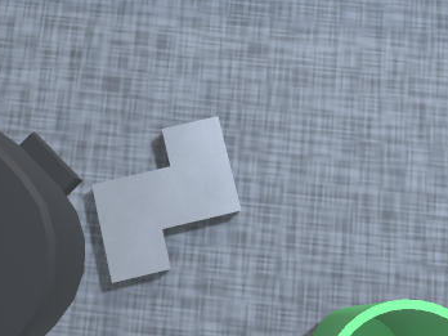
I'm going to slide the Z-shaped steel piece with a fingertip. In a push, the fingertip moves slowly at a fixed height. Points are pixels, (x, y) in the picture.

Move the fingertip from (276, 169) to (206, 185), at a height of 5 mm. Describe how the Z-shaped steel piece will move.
It slides along with almost no turn.
